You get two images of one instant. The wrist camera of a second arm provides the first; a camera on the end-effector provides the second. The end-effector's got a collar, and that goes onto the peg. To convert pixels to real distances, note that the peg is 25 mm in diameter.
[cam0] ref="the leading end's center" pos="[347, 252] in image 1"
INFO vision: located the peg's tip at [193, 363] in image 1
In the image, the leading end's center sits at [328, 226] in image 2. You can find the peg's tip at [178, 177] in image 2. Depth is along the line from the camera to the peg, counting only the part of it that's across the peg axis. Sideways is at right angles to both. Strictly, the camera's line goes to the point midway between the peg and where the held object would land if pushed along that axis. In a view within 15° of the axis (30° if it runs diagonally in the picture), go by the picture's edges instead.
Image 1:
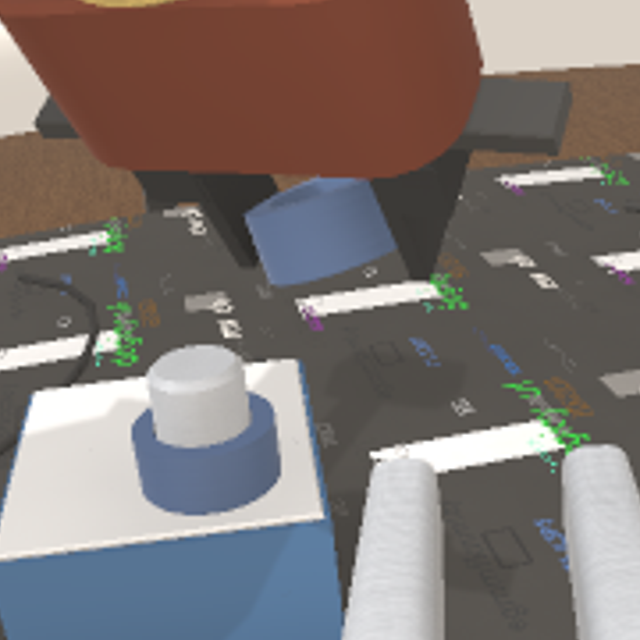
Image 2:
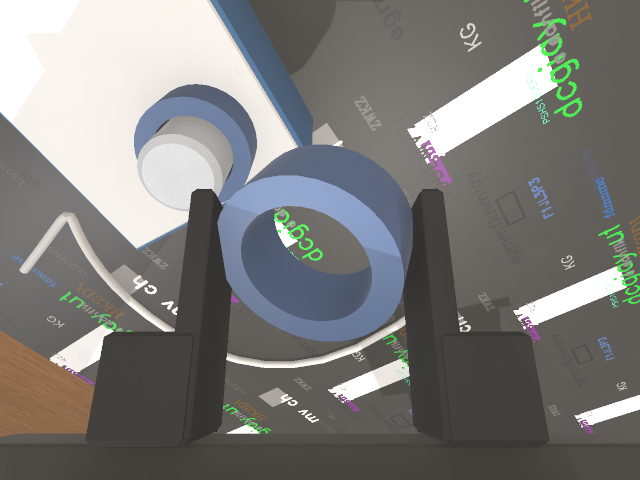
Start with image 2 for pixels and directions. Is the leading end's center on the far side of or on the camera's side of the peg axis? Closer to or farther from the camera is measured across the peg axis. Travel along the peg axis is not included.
Camera's side

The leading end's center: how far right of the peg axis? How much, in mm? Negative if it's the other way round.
39.2

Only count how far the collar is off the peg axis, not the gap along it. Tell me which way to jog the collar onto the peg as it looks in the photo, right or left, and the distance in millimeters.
Left, 39.2 millimeters

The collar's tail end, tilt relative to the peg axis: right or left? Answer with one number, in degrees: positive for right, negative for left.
-17

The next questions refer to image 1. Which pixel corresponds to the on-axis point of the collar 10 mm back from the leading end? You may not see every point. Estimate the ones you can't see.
[332, 212]

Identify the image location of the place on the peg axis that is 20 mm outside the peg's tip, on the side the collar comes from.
[183, 288]

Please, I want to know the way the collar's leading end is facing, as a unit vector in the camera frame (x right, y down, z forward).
[0.29, 0.87, 0.39]

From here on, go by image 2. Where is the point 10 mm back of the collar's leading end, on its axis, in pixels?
[314, 250]

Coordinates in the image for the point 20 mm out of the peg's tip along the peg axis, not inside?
[155, 212]

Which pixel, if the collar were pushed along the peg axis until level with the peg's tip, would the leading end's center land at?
[326, 169]

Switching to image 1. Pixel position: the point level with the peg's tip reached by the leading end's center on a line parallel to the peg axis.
[356, 375]
